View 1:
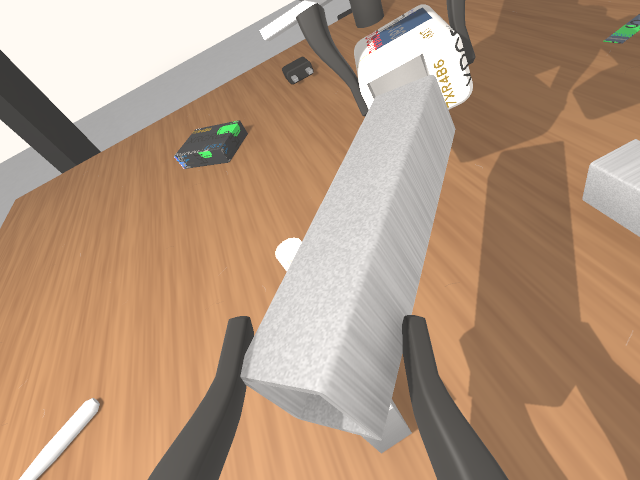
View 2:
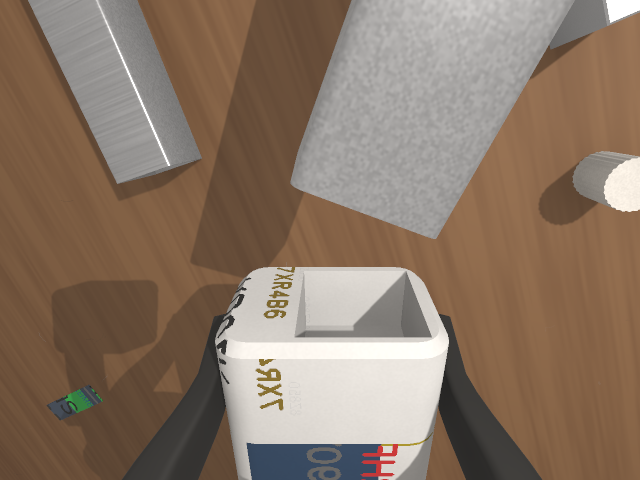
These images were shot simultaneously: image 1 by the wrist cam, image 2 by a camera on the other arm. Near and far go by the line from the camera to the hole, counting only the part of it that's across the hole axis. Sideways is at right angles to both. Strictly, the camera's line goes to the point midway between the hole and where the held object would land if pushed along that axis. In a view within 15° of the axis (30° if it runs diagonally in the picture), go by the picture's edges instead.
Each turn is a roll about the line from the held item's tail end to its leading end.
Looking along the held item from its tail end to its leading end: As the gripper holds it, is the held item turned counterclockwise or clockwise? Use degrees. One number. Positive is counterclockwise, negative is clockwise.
+33
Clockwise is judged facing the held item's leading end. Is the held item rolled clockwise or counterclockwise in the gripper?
Clockwise
